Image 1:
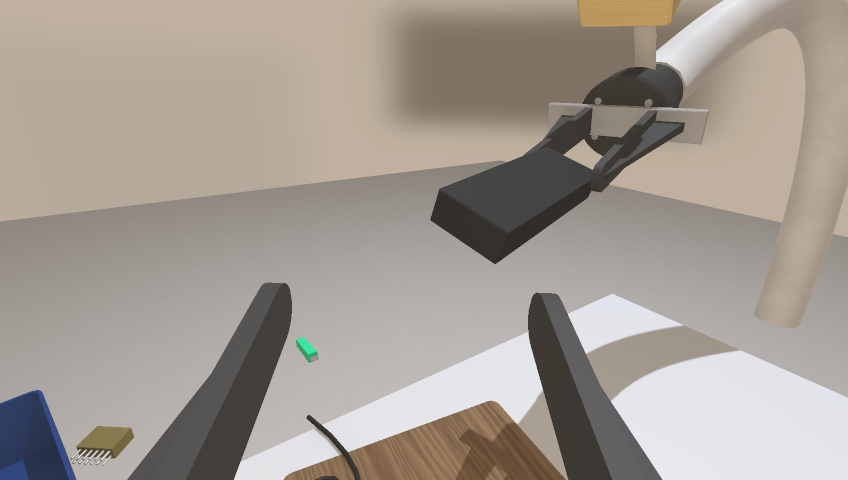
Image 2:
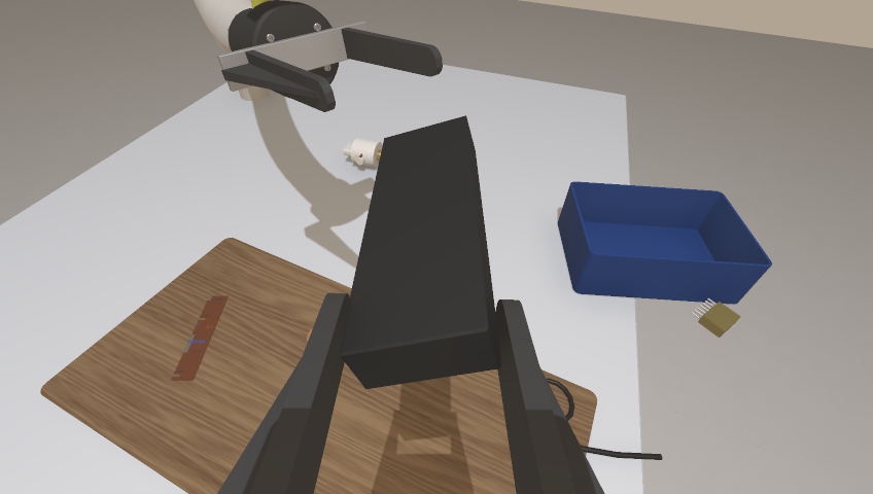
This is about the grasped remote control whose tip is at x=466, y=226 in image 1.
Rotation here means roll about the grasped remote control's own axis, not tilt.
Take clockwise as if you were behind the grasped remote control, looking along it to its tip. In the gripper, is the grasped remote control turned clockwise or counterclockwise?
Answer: counterclockwise
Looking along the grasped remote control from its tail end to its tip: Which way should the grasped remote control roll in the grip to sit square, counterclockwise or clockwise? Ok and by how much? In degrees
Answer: clockwise, 19°
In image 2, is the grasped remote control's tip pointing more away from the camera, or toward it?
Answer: away
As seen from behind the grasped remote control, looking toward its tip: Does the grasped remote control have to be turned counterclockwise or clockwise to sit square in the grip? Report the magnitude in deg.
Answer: clockwise, 19°
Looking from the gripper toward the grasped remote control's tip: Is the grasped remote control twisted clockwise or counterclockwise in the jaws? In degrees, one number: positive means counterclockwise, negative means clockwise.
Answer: 19
